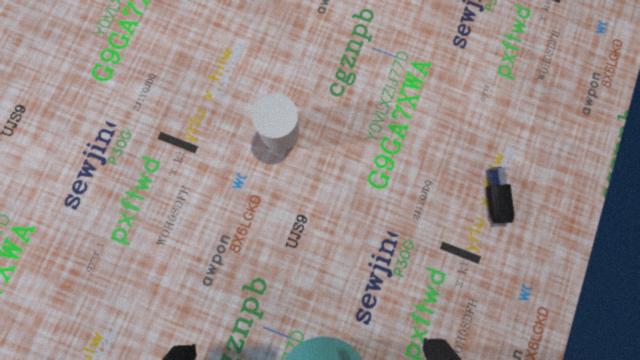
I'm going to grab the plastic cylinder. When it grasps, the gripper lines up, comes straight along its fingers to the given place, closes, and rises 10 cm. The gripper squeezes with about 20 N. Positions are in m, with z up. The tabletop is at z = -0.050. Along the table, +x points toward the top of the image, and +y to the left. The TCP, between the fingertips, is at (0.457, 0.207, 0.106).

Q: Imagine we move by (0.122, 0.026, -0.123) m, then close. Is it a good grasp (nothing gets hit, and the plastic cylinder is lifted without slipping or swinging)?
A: Yes.

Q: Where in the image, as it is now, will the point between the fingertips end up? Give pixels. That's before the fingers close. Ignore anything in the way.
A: (276, 110)

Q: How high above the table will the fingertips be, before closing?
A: 0.033 m

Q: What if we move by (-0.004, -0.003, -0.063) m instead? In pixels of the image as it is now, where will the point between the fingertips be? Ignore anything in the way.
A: (315, 304)

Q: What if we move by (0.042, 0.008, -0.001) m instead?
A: (288, 216)
